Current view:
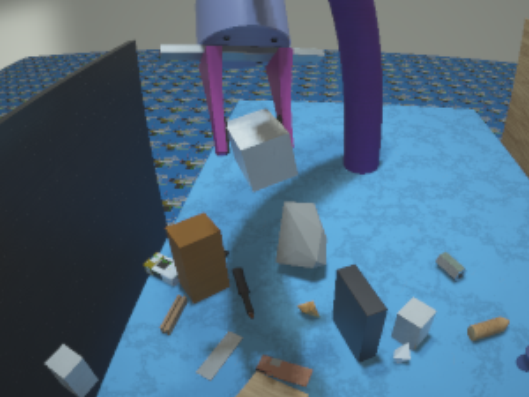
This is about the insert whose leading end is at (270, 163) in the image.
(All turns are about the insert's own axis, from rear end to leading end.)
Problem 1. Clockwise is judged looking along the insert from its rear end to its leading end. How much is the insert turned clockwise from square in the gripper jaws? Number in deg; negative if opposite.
+18.2
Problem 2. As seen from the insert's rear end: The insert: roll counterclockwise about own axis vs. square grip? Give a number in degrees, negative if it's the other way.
-18.2
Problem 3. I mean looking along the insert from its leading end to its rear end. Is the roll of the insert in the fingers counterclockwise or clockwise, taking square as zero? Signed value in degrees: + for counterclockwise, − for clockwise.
+18.2
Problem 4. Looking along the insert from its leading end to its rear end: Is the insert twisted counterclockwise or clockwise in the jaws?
counterclockwise
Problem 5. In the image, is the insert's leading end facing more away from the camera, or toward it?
toward
